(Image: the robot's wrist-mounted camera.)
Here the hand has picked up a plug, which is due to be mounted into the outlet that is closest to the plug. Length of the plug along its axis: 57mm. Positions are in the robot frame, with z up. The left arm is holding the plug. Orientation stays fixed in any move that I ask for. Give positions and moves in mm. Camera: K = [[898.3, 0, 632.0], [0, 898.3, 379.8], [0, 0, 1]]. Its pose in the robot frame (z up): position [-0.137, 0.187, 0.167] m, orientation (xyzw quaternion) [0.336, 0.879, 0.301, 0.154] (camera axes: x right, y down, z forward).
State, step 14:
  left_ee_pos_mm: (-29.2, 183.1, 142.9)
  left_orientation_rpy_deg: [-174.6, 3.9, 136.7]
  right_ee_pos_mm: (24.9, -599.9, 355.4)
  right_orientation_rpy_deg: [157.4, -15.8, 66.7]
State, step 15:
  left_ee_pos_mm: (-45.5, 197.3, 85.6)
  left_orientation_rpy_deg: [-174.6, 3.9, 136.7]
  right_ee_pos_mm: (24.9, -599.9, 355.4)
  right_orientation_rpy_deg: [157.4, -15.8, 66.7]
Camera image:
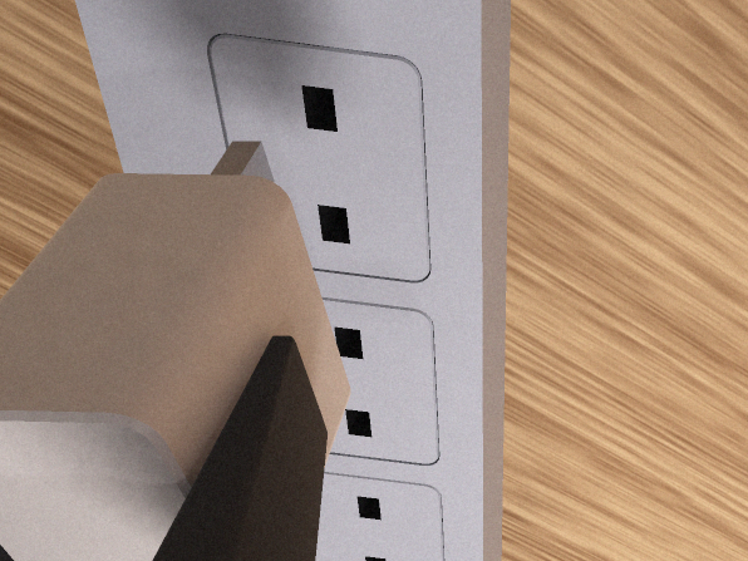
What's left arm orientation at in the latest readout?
[-174.6, 3.9, 136.7]

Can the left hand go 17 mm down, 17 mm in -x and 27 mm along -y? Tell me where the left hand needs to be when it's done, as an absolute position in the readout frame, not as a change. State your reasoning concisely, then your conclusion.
Now at (-45.5, 197.3, 85.6)
Move by (-17.0, -27.0, -17.0)
x: -45.5 - 17.0 = -62.5
y: 197.3 - 27.0 = 170.3
z: 85.6 - 17.0 = 68.6
=> (-62.5, 170.3, 68.6)

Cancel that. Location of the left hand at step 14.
(-29.2, 183.1, 142.9)
